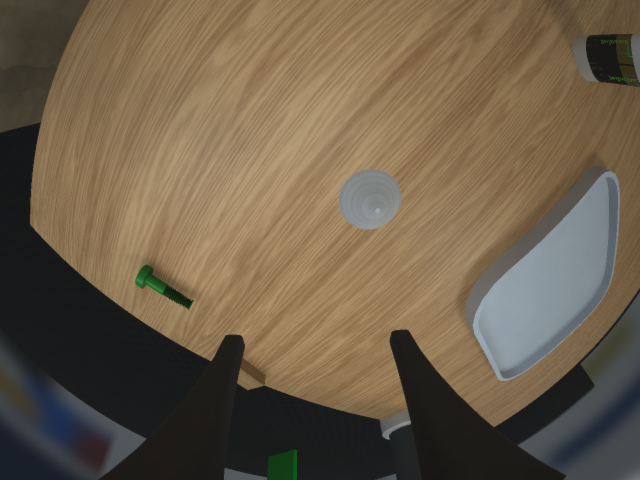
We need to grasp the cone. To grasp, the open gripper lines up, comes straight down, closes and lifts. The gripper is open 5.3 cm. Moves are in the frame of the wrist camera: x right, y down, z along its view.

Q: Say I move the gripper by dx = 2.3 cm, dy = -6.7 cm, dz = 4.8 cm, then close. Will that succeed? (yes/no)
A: no
